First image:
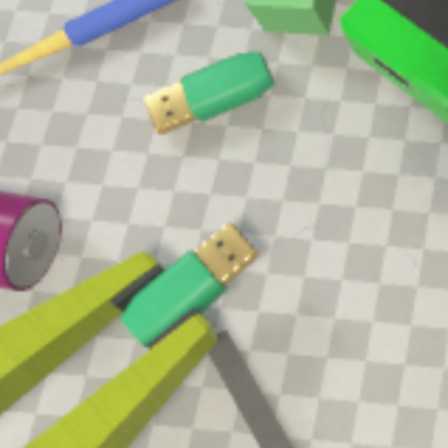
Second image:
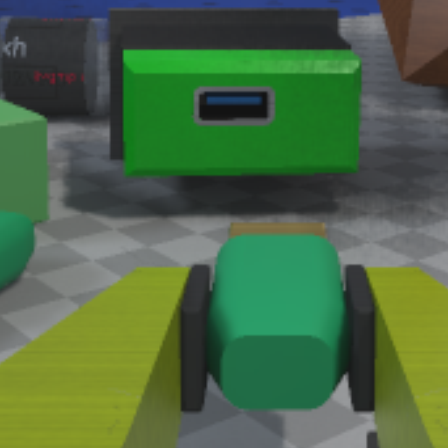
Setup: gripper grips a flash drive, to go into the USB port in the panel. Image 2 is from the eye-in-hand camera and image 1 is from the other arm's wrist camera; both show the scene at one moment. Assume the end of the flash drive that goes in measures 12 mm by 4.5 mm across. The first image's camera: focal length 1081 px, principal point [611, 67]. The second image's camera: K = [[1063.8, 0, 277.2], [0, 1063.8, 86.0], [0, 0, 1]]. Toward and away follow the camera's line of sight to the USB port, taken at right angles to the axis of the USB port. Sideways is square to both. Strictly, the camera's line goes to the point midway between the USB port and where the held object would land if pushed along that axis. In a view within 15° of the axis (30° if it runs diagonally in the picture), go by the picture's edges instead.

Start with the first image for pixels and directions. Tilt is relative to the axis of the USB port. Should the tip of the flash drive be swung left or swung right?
It should be swung left.
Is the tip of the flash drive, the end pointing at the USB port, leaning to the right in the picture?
Yes
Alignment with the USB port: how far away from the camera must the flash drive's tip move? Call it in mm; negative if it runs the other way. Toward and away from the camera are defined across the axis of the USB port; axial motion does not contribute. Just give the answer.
-3
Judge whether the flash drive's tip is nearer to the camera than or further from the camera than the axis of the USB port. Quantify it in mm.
3 mm further
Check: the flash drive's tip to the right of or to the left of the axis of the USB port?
Right
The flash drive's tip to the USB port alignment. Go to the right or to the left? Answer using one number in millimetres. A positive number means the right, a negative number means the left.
-1
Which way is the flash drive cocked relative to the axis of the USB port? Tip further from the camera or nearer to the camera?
Nearer
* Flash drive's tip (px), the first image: [245, 238]
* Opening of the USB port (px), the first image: [392, 72]
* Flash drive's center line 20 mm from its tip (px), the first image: [185, 290]
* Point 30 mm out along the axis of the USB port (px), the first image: [319, 151]
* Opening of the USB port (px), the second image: [234, 105]
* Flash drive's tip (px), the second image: [277, 238]
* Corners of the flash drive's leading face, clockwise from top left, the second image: [230, 222], [325, 222], [324, 255], [230, 255]
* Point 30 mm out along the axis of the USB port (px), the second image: [252, 150]
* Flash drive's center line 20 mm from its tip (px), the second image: [277, 303]
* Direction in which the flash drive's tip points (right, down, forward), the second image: [0.00, -0.21, 0.98]
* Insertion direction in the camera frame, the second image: [-0.13, -0.21, 0.97]
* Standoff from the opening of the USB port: 60 mm
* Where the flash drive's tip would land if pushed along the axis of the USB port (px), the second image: [234, 123]
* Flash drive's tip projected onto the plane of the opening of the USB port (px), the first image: [394, 77]
